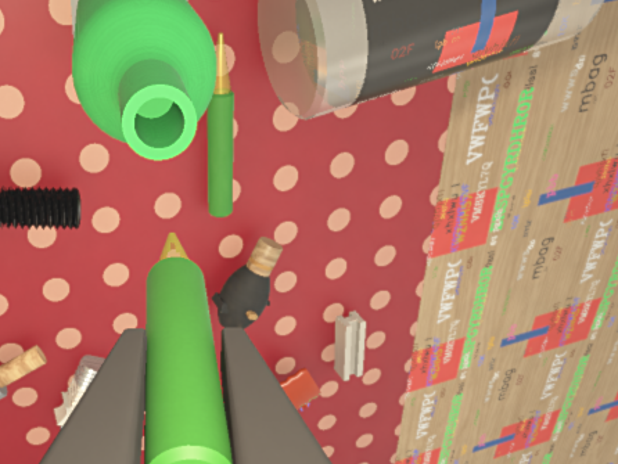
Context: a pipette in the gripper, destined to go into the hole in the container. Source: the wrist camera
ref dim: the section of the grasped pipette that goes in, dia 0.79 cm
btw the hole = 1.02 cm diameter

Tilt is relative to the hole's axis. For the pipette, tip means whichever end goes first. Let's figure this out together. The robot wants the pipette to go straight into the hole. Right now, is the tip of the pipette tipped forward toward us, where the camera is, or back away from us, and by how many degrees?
Back away from us, 5 degrees.
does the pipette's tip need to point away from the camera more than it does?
no
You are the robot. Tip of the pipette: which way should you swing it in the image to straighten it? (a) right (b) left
b
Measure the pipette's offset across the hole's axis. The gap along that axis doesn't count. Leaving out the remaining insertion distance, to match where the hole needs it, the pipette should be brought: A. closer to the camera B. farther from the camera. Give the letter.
A
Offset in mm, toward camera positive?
-18.9 mm
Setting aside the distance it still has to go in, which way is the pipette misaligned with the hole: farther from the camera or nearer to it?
Farther
